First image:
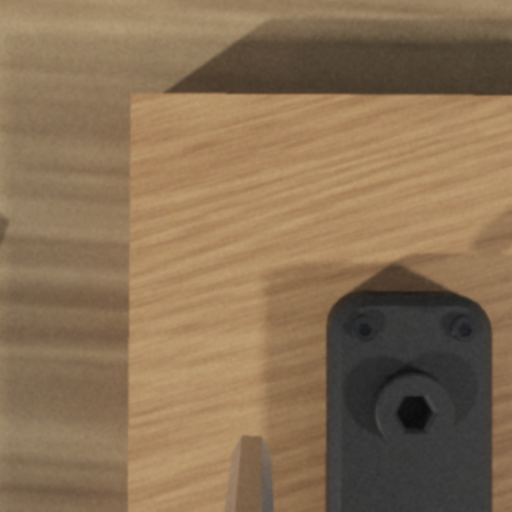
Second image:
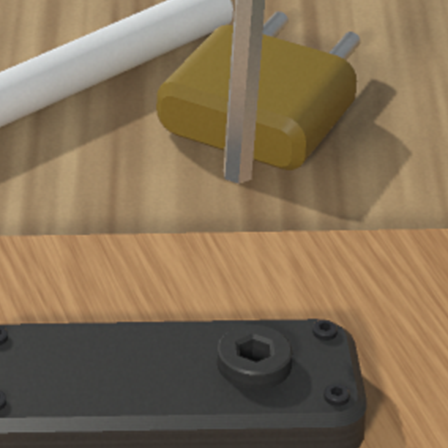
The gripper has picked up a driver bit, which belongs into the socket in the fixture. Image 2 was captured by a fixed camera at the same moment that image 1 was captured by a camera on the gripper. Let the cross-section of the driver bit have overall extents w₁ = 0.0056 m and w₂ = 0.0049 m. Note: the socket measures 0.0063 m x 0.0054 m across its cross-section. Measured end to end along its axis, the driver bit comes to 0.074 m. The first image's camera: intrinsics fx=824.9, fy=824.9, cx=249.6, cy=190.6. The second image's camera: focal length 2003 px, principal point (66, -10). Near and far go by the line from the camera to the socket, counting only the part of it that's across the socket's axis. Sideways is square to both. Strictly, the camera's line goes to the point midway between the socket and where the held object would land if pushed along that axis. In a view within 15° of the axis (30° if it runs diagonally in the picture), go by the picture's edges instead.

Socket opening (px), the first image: (415, 413)
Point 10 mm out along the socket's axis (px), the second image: (257, 303)
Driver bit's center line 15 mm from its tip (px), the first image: (250, 483)
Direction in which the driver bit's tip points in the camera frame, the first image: [0.01, 0.05, 1.00]
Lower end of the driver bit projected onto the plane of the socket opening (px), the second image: (234, 250)
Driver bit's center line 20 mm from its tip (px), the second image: (244, 84)
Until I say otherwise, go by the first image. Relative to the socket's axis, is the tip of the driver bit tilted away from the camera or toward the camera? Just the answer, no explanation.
Away
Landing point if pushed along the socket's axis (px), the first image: (250, 421)
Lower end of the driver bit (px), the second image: (237, 176)
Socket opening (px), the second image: (254, 347)
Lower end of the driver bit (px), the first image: (251, 452)
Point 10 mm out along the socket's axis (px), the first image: (429, 429)
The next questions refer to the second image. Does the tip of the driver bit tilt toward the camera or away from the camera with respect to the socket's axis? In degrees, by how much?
1.3° toward
